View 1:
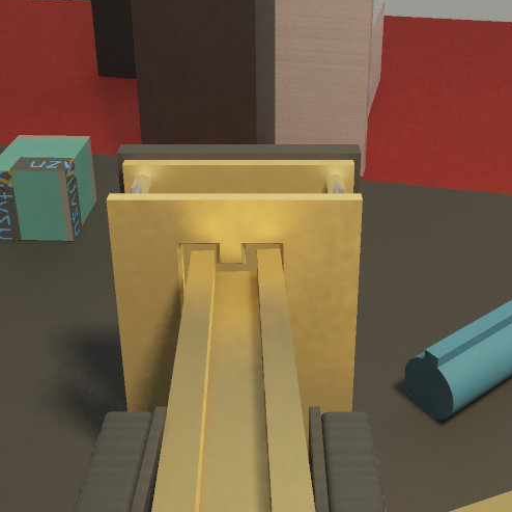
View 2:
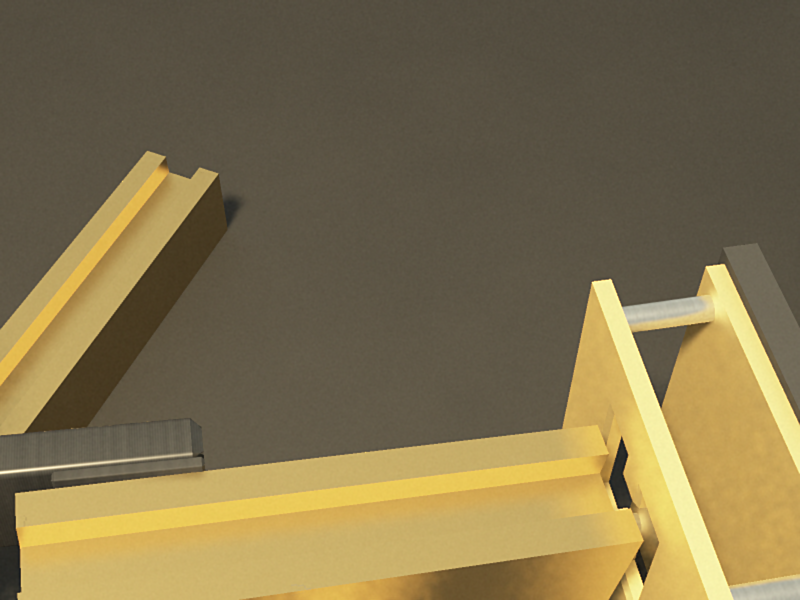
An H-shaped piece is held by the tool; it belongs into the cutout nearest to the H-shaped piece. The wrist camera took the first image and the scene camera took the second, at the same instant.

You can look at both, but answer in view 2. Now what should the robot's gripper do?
Tilt the H-shaped piece's back end 8.4 deg further from the camera, pivoting on its tip. Move the H-shaped piece 2.9 mm further from the camera. Then push it straight in.

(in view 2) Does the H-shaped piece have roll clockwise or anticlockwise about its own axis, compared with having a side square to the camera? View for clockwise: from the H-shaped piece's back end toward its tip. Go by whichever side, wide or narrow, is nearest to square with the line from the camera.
Anticlockwise

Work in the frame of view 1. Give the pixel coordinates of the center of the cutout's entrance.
[231, 288]

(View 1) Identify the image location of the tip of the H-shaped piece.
[236, 290]

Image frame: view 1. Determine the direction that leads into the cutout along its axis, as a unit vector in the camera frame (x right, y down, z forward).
[0.00, -0.39, 0.92]

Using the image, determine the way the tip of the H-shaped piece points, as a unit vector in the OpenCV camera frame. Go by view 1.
[-0.05, -0.26, 0.96]

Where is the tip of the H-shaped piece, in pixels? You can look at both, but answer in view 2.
[601, 515]

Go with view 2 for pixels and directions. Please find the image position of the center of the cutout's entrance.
[621, 510]

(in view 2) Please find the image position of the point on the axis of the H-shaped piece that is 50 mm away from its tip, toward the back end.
[331, 552]

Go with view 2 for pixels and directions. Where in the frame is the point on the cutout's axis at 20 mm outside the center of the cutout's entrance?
[515, 526]

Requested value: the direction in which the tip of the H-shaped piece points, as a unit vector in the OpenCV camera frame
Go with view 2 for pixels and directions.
[0.96, -0.08, 0.25]

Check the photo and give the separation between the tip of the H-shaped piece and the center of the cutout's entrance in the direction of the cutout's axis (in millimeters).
4.6 mm

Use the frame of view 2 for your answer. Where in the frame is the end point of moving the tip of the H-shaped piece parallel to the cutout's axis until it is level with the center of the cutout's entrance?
[625, 511]

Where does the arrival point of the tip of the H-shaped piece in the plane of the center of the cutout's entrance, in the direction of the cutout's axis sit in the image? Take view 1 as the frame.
[237, 280]

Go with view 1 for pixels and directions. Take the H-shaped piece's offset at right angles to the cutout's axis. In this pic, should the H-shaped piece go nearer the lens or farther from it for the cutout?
Farther

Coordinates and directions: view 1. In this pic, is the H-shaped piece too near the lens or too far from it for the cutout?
Too near
